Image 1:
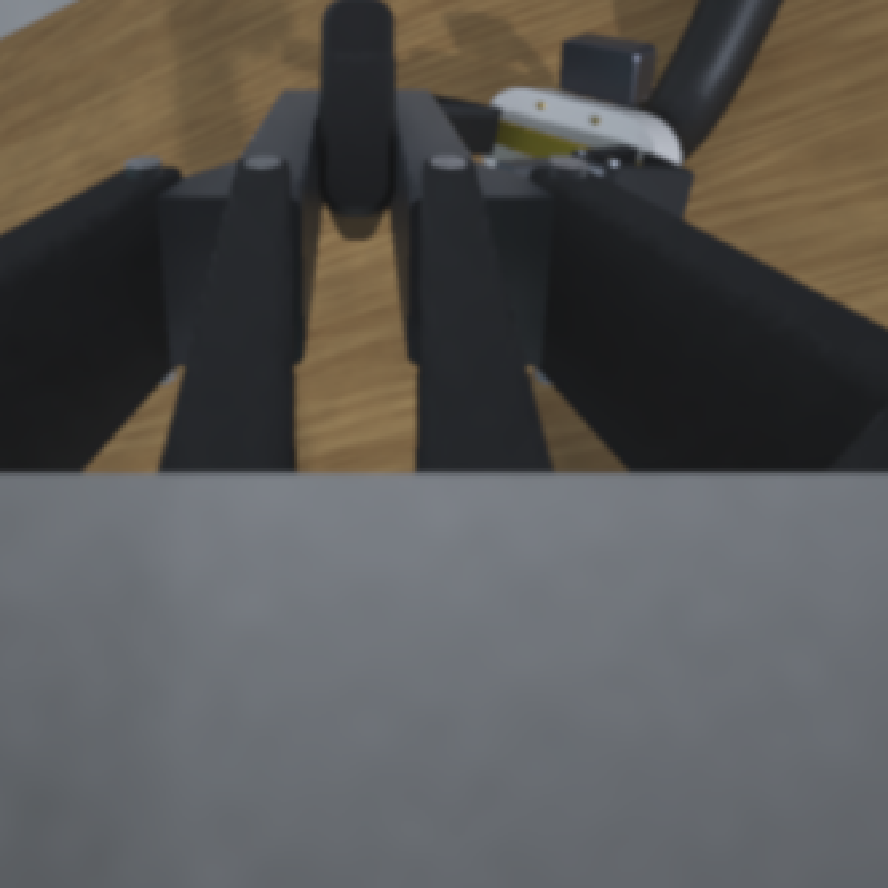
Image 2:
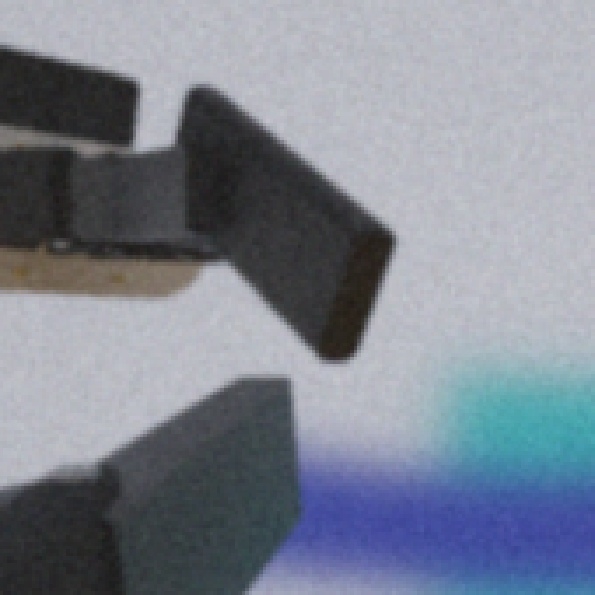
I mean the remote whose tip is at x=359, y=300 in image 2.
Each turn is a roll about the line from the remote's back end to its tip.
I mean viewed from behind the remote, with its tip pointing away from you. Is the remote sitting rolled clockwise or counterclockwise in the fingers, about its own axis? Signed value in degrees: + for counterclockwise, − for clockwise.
-0.3
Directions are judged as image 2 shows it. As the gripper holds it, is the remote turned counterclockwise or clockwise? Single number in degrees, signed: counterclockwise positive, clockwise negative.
0.3
